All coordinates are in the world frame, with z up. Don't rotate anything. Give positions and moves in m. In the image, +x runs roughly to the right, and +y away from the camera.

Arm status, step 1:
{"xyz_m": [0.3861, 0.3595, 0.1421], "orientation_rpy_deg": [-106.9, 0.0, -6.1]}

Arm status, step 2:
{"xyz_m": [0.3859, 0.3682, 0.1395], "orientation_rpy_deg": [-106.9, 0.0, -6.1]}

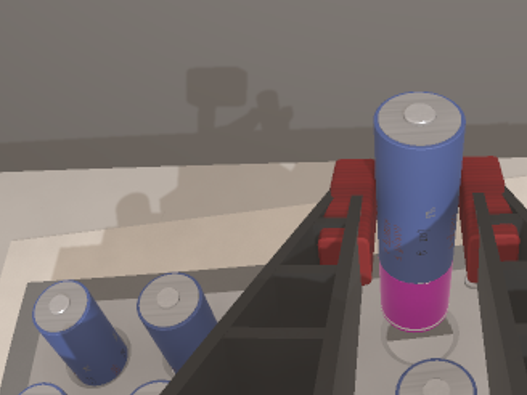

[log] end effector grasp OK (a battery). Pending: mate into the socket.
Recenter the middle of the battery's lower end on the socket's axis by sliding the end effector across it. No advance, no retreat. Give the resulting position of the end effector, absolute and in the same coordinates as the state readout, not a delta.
[0.3869, 0.3661, 0.1395]
